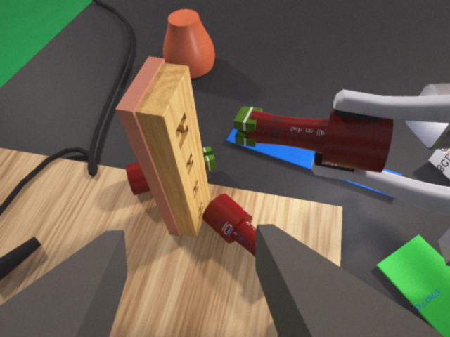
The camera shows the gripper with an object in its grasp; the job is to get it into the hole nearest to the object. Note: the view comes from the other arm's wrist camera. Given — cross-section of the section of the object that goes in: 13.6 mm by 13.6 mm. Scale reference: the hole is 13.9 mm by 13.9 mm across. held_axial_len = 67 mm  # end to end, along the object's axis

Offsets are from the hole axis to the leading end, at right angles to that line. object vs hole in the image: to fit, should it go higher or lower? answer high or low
low
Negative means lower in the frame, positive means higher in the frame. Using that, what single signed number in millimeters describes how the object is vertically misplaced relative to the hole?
+7.4 mm
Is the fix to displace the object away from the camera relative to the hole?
No
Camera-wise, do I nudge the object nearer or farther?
nearer
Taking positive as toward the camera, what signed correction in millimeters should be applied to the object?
+2.8 mm
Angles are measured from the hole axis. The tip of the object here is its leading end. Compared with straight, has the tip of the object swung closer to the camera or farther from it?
farther
